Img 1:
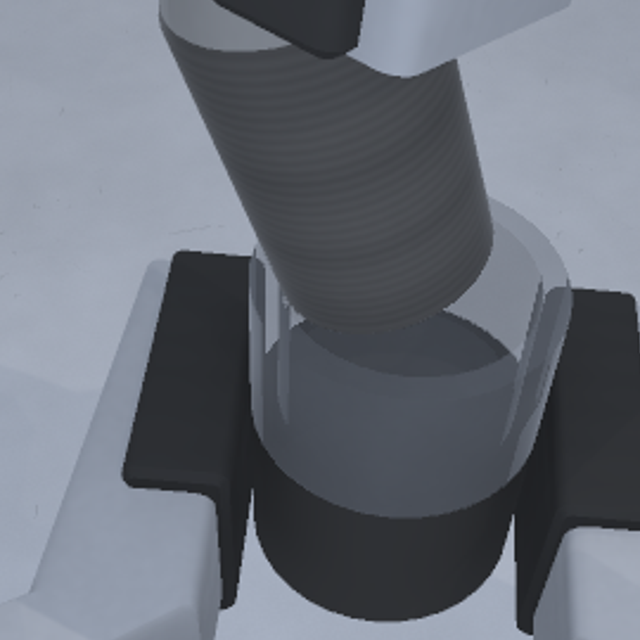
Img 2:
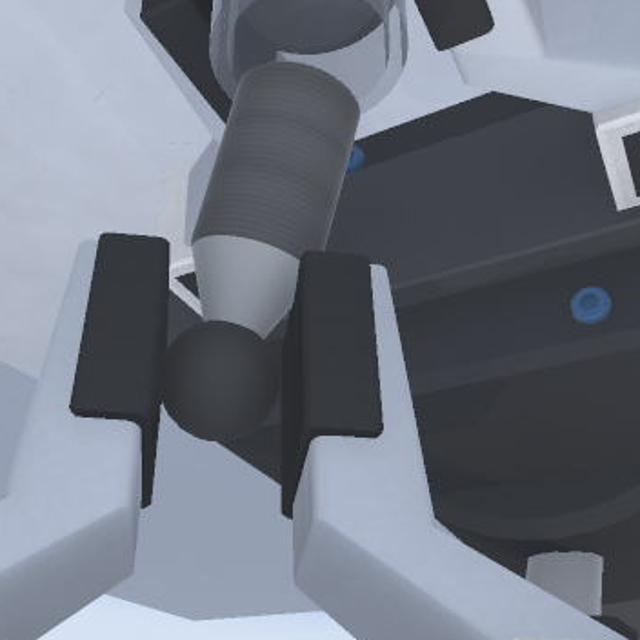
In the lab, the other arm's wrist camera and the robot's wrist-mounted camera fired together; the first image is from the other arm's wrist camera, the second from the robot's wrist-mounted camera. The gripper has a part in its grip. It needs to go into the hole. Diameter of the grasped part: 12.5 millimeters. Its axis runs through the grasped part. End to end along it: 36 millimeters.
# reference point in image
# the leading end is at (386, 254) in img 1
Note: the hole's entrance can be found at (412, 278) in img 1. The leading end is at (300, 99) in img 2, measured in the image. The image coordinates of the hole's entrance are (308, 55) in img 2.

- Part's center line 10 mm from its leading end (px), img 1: (338, 113)
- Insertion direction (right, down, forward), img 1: [-0.09, 0.61, 0.79]
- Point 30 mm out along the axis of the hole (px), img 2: (305, 312)
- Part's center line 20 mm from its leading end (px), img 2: (247, 282)
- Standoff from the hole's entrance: 3 mm
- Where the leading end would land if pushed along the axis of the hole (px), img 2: (300, 74)
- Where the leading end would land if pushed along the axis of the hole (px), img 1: (381, 297)

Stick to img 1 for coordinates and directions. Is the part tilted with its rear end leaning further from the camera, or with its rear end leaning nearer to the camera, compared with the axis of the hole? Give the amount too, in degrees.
6° nearer

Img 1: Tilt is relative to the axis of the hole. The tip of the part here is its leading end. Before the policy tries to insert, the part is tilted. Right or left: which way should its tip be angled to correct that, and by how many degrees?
Left, 18 degrees

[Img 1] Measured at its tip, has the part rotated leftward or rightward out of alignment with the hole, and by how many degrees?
Rightward, 18°

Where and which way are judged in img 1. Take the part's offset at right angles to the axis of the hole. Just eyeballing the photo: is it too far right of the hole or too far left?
It's too far left.

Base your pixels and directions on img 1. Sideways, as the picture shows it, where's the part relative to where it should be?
Too far left

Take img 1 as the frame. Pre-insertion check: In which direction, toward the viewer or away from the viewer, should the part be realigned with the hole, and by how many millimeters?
Away from the viewer, 2 mm

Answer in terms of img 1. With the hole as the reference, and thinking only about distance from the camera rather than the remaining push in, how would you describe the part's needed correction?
Further from the camera

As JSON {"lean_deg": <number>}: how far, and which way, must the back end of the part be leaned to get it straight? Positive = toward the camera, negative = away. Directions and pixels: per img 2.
{"lean_deg": 13}

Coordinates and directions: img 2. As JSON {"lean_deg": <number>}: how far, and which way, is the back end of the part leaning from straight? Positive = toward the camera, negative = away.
{"lean_deg": -13}

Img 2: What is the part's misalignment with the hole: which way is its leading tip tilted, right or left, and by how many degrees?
Right, 14 degrees

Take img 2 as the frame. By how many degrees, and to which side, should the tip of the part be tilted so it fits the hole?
14° to the left
